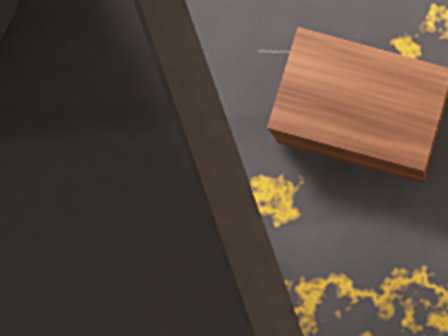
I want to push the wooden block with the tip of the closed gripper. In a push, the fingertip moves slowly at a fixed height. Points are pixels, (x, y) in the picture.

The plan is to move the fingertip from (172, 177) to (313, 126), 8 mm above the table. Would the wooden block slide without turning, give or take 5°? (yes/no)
yes
